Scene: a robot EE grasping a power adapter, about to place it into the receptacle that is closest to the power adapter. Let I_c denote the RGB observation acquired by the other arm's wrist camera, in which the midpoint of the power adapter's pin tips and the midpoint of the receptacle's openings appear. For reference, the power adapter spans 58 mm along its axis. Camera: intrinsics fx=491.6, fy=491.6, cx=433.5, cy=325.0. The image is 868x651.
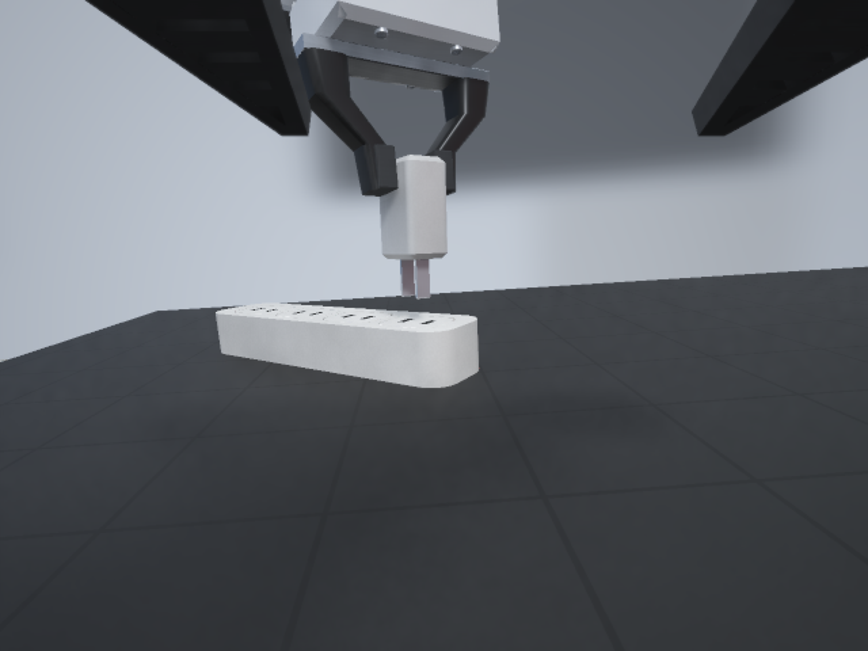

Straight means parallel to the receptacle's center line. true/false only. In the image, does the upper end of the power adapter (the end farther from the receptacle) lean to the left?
false
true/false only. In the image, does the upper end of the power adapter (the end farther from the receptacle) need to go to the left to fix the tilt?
true
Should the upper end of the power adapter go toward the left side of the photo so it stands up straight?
Yes
